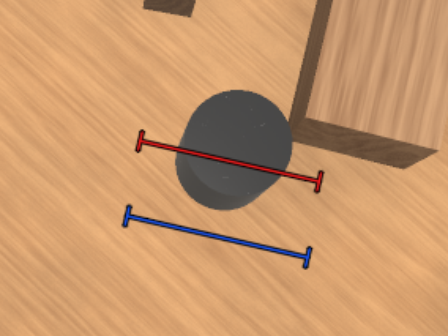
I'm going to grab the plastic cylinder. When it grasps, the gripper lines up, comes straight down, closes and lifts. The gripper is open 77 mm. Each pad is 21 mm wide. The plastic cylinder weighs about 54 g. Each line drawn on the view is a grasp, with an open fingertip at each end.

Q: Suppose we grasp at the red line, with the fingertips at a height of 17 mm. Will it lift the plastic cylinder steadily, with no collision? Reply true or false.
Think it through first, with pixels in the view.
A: Open fingertips: (140, 141) and (319, 181)
Way in: clear.
The fingers overlap it by 26 mm from their tips.
Width at the pads: 41 mm
Once gripped, the pads press on it head-on.
Weight: about 54 g
Center of mass: (230, 153), 2 mm horizontally from the middle of where it's gripped
The pads can hold that.
Answer: true
